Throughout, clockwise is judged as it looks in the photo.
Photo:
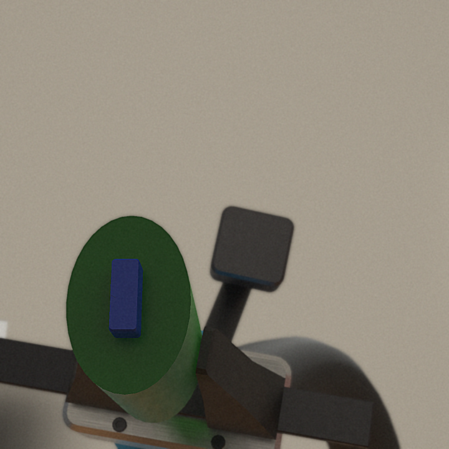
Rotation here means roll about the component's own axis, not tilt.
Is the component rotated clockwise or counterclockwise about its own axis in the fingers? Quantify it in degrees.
counterclockwise, 10 degrees
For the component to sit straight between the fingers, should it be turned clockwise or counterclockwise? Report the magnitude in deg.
clockwise, 10 degrees
